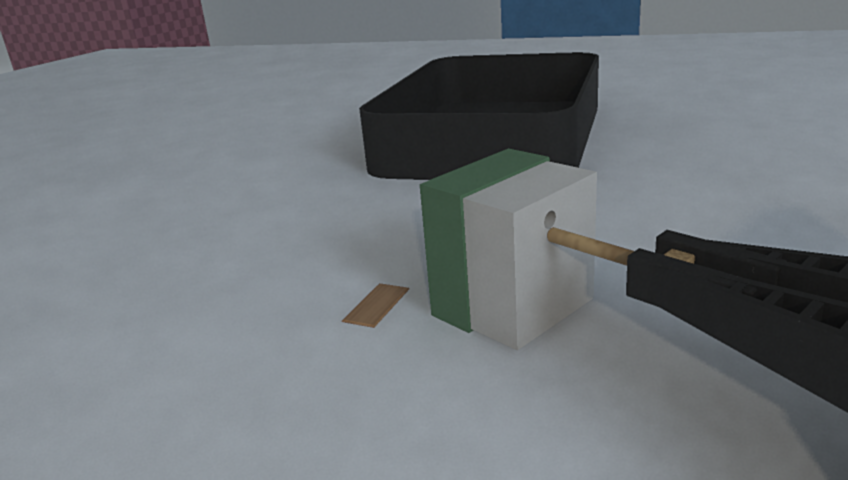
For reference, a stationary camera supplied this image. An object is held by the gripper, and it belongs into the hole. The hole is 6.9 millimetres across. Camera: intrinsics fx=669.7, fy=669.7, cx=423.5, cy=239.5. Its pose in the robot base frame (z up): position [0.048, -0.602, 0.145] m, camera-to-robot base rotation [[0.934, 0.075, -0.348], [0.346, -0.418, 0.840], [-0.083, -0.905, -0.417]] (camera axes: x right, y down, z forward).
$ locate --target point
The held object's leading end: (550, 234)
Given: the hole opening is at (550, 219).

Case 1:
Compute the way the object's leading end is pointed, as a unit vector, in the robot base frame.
[-0.90, 0.44, 0.00]

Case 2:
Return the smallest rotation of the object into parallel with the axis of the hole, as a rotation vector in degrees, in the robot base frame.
[0, 0, 0]

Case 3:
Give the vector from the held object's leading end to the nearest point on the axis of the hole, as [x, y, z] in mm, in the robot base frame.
[0.1, 0.1, 5.6]

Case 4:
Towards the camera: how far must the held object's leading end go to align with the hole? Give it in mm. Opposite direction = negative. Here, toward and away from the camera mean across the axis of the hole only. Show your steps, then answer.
Leading end at (550, 234), hole at (550, 219)
Gap along the axis ≈ 0.1 mm
Pushed straight in, it lands at (549, 233)
Its miss has a component of 4.1 px away from the camera
Scale that way ≈ 1.54 px/mm
Offset = 4.1 / 1.54 = 2.7 mm
Final answer: 2.7
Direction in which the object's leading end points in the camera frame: [-0.68, -0.25, 0.68]
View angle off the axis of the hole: 56°
